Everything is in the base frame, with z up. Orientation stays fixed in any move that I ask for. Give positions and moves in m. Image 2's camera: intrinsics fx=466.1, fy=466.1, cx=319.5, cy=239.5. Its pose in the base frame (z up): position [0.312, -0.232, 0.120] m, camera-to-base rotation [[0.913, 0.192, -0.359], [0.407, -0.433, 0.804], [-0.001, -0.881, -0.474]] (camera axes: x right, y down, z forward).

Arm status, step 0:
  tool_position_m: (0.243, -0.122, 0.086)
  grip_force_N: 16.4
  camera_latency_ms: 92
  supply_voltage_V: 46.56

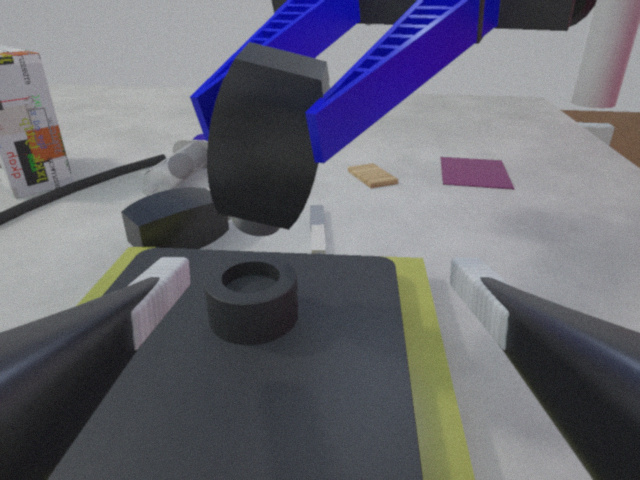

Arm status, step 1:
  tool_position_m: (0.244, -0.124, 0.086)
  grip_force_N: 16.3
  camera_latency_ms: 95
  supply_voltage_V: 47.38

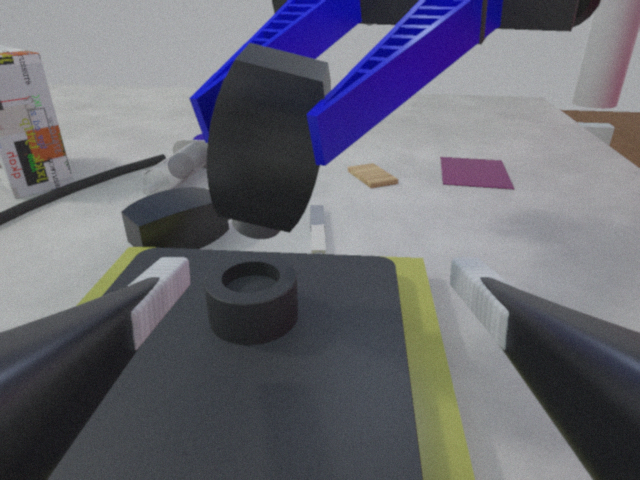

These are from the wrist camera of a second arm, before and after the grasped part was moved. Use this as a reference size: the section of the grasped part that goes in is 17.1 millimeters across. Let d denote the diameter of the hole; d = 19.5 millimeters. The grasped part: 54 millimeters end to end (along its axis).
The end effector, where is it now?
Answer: (0.244, -0.124, 0.086)
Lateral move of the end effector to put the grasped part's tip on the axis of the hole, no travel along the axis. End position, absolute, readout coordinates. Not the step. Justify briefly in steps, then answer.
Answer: Now at (0.244, -0.124, 0.086)
Move by (0.001, -0.008, 0.000)
x: 0.244 + 0.001 = 0.245
y: -0.124 - 0.008 = -0.132
z: 0.086 + 0.000 = 0.086
=> (0.245, -0.132, 0.086)
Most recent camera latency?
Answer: 95 ms
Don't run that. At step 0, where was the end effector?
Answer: (0.243, -0.122, 0.086)
